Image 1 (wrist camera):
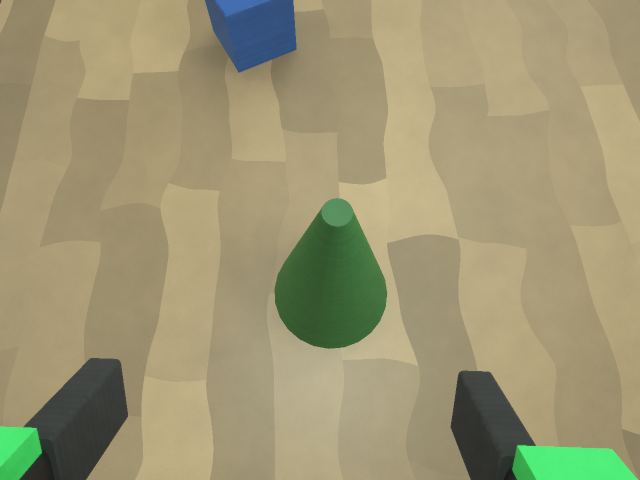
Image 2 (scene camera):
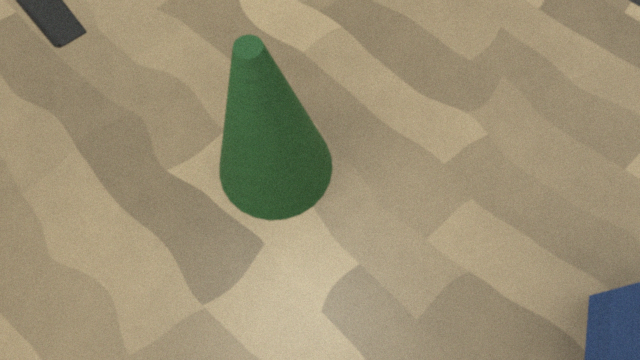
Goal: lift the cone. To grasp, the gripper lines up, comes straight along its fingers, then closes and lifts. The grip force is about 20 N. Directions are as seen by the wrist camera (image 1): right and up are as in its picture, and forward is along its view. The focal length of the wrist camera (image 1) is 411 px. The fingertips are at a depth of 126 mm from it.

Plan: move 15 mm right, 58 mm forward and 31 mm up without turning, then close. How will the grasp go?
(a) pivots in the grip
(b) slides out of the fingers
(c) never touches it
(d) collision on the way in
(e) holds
e
